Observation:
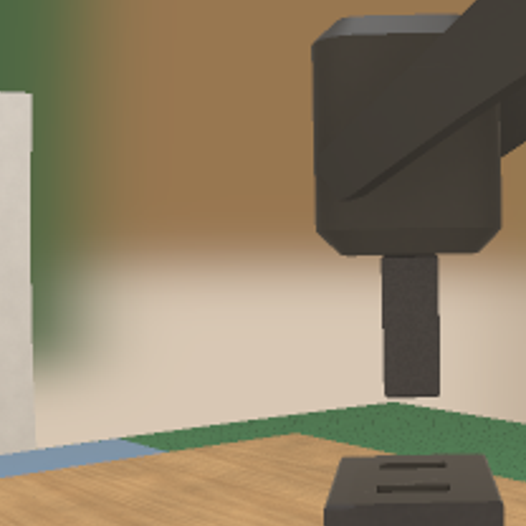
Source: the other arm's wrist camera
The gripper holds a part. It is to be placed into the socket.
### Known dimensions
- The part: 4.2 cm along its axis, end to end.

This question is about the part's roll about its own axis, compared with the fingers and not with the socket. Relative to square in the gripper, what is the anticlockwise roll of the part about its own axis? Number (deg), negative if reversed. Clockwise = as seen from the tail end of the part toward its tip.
17.1

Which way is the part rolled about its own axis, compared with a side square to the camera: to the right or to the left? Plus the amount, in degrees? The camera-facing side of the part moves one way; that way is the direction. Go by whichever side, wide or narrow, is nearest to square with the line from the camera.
0.1° right

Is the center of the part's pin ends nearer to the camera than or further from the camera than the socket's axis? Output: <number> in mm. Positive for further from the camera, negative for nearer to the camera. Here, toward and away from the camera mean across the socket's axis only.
0

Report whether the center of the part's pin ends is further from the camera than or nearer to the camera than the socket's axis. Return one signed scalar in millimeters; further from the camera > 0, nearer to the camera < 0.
0
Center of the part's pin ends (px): [412, 390]
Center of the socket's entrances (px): [413, 476]
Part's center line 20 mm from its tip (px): [408, 220]
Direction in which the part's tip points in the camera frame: [0.02, 0.97, 0.22]
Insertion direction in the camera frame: [0.03, 0.97, 0.23]
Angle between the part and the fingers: 54.3°
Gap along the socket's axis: 10 mm
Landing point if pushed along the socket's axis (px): [414, 476]
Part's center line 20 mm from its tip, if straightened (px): [407, 220]
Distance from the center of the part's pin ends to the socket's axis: 0 mm
